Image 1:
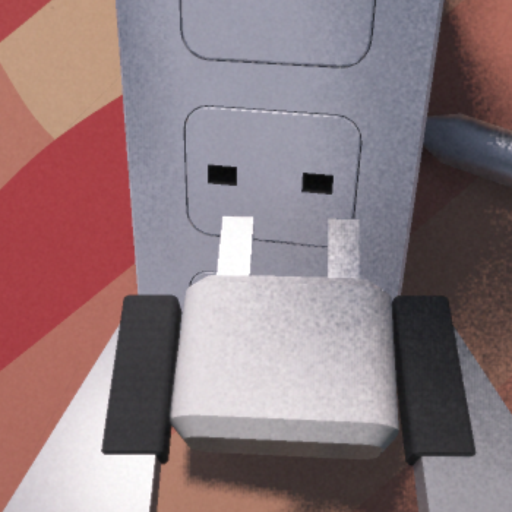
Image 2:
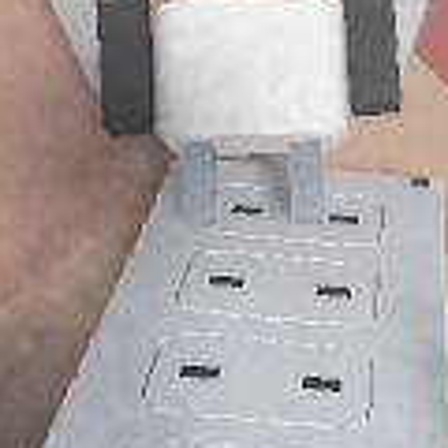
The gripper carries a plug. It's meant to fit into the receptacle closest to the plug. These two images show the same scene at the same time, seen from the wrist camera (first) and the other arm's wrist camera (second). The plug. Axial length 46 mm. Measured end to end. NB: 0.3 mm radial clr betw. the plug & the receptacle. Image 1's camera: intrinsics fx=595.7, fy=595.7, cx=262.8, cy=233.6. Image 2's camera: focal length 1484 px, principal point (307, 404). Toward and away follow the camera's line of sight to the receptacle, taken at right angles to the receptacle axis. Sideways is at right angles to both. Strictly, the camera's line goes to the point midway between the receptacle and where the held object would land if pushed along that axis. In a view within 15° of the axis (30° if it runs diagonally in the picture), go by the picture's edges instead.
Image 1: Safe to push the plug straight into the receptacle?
Not yet. Tilt the plug's tail end 17° left and 31° toward the camera, pivoting on its tip. Shift the plug 0.0079 m left and 0.0022 m toward the camera. Then push it straight in.

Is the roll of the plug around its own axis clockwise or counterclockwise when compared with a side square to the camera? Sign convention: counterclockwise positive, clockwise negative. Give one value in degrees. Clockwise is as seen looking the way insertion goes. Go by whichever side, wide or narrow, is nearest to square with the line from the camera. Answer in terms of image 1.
2
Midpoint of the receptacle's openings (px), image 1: (269, 179)
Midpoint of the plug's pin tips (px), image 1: (290, 221)
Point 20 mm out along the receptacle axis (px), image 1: (251, 213)
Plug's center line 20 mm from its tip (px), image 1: (287, 308)
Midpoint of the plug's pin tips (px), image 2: (252, 223)
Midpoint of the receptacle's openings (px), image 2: (280, 286)
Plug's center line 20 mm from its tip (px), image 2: (251, 127)
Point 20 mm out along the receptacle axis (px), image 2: (286, 193)
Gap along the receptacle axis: 0.0113 m
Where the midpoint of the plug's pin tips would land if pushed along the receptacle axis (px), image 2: (249, 274)
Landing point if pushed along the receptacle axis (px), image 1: (297, 201)
